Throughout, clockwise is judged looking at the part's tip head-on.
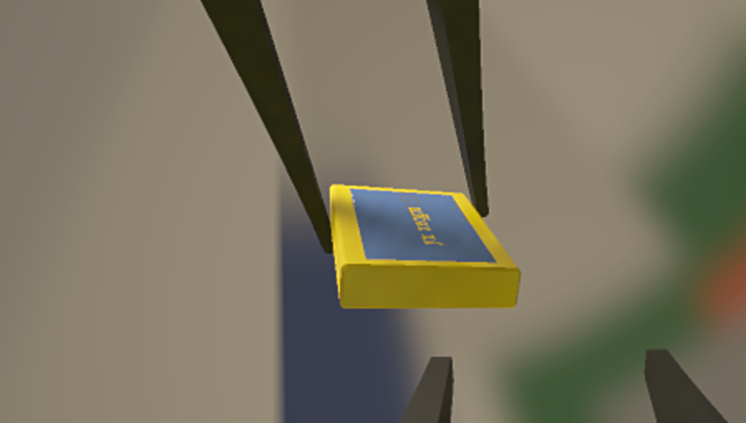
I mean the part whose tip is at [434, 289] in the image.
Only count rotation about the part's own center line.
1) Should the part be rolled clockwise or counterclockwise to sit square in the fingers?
Counterclockwise
